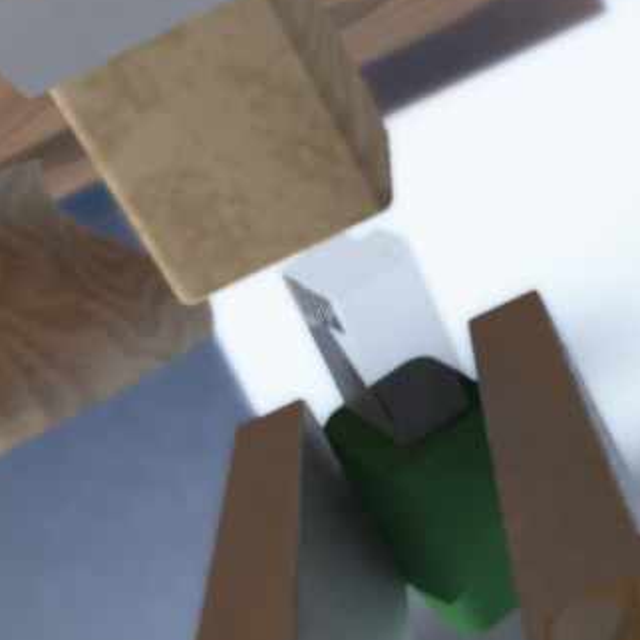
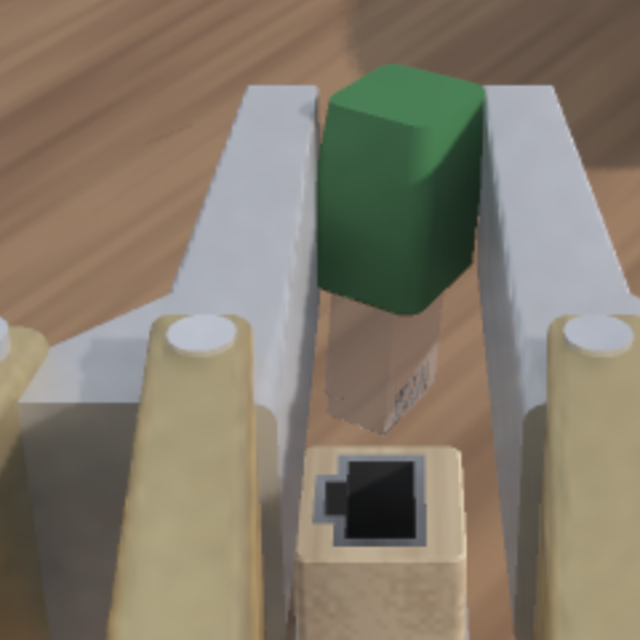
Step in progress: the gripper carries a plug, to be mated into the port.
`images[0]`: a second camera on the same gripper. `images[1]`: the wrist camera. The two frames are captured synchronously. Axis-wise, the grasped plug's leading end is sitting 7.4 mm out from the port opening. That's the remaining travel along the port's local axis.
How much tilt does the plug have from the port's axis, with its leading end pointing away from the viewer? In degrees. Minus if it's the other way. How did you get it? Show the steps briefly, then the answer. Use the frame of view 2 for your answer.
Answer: Leading end at [381, 400]
30 mm back along its center line: [404, 137]
If it were straight, that would be at [379, 143]
The difference has a component of 6.7 px away from the viewer
At about 4.6 px/mm, that's 6.7 / 4.6 = 1.5 mm
Its tail end leans asin(1.5 / 30) = 3° that way, so its leading end points toward the viewer
Answer: -3

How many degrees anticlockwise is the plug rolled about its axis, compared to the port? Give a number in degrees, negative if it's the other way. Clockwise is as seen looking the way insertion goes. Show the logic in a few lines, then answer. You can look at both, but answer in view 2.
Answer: Across its leading end, its midline runs from [345, 387] to [419, 413]
Matched to the port, that would run from [339, 397] to [423, 403]
So it's rolled about 27° clockwise
Answer: -27

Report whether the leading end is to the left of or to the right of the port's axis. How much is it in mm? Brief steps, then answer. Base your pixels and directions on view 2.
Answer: Leading end at [381, 400], port at [380, 498]
Gap along the axis ≈ 7.4 mm
Pushed straight in, it lands at [382, 456]
Its miss has a component of 1.6 px to the right
Scale that way ≈ 9.52 px/mm
Offset = 1.6 / 9.52 = 0.2 mm
Answer: Right, 0.2 mm

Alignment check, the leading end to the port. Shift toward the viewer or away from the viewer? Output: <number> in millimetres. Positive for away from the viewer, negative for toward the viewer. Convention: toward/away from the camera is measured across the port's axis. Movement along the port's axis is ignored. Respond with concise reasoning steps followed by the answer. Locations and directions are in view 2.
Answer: View 2: leading end at [381, 400], port at [380, 498]
View 1: leading end at [338, 262], port at [293, 216]
Let g be the gap along the axis, d the offset away from view 2's camera, and s the offset to the right in view 2
s ≈ 0.2 mm
In view 2 it looks 10.0 mm out along the axis: 0.76 g + 0.64 d = 10.0
In view 1 it looks 5.1 mm out along the axis: 0.95 g - 0.29 d - 0.07 s = 5.1
Solving: g = 7.5 mm, d = 6.8 mm
Answer: -6.8

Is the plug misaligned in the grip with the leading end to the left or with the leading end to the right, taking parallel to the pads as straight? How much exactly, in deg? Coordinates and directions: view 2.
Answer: Left, 5 degrees

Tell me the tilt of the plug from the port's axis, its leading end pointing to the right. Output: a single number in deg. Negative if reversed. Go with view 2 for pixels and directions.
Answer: -5

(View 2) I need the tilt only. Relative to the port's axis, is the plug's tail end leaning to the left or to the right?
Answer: Right

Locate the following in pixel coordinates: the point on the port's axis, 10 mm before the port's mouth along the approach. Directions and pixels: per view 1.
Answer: [354, 322]

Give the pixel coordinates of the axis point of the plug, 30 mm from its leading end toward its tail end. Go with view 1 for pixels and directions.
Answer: [467, 537]

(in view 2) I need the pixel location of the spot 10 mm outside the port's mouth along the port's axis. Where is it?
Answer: [380, 420]

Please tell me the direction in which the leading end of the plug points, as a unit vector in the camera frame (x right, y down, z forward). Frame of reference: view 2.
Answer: [-0.08, 0.91, 0.41]

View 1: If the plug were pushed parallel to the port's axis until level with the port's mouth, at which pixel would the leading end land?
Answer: [295, 186]

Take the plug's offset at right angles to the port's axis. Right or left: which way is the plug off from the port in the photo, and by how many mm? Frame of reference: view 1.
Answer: Right, 1.3 mm

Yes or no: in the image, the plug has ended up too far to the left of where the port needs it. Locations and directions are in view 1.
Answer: No
